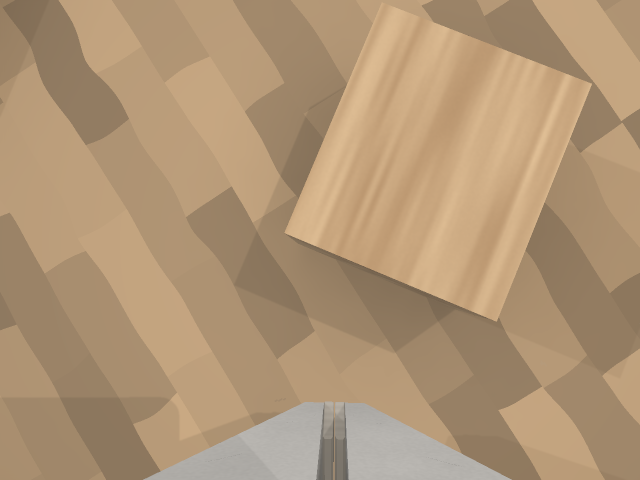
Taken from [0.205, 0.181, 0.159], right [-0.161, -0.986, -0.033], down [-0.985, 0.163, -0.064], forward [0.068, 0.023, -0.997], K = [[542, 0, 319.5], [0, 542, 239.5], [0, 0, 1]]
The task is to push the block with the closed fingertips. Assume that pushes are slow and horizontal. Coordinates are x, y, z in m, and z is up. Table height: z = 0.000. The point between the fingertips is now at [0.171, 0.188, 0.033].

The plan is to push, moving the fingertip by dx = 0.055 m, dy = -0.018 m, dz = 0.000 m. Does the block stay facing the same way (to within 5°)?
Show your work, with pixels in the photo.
The push goes from [334, 425] to [371, 178].
In the photo, it goes mostly up.
The center of mass is at [423, 175]. Projected to the push's height, it's at [431, 165].
The push's line passes left of the center of mass.
Pushing up, left of the center of mass, turns it clockwise.
Answer: No
